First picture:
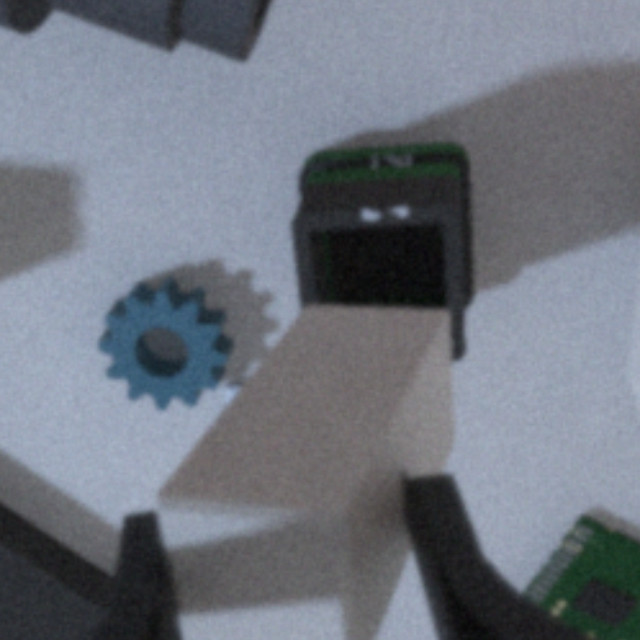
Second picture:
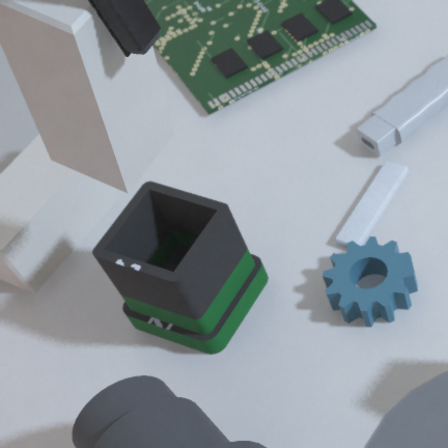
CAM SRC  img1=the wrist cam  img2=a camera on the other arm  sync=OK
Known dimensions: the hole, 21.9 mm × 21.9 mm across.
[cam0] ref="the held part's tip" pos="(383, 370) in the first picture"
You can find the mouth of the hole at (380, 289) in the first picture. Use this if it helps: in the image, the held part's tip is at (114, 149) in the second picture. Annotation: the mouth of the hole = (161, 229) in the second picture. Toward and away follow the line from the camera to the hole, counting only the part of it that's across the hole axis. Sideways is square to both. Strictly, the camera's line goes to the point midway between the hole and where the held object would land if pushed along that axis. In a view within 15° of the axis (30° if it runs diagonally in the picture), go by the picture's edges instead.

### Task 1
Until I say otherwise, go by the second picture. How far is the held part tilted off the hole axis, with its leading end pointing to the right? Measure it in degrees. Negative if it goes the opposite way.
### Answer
-7

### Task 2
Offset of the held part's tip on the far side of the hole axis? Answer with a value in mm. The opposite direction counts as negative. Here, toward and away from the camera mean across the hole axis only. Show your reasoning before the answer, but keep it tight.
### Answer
The second picture: leading end at (114, 149), hole at (161, 229)
The first picture: leading end at (383, 370), hole at (380, 289)
Let g be the gap along the axis, d the offset away from the second picture's camera, and s the offset to the right in the second picture
s ≈ -0.1 mm
In the second picture it looks 21.3 mm out along the axis: 0.71 g + 0.71 d = 21.3
In the first picture it looks 2.1 mm across the axis (right is positive): 0.92 d - 0.4 s = 2.1
Solving: g = 27.8 mm, d = 2.2 mm
Answer: 2.2

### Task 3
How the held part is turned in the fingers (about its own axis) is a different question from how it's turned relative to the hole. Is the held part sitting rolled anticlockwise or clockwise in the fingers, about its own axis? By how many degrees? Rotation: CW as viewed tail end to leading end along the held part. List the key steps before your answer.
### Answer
Across its leading end, its midline runs from (92, 176) to (136, 123)
Square in the fingers, that would run from (92, 176) to (136, 123)
So it's rolled about 0°
Answer: 0 degrees

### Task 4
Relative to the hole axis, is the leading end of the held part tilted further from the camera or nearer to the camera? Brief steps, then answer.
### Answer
Leading end at (114, 149)
30 mm back along its center line: (83, 57)
If it were straight, that would be at (57, 49)
The difference has a component of 14.7 px nearer to the camera
At about 3.01 px/mm, that's 14.7 / 3.01 = 4.9 mm
Its tail end leans asin(4.9 / 30) = 9° that way, so its leading end points further from the camera
Answer: Further

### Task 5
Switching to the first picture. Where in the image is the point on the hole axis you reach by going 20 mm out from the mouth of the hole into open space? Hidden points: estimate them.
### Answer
(372, 340)

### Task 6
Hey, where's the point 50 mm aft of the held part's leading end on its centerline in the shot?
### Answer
(259, 587)

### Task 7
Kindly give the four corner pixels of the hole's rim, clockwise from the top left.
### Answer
(308, 230), (443, 222), (449, 347), (321, 352)

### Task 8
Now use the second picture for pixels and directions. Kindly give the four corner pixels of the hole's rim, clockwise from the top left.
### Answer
(149, 189), (217, 209), (173, 272), (103, 249)

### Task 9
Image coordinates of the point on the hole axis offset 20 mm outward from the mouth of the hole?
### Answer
(131, 177)

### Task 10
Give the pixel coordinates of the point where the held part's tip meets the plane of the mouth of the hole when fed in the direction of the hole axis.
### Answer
(157, 224)

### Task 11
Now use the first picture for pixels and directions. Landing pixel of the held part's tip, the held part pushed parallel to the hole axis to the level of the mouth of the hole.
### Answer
(392, 296)

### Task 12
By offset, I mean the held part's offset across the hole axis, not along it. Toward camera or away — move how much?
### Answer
0.8 mm toward the camera.

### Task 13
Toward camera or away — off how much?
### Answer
0.8 mm away from the camera.
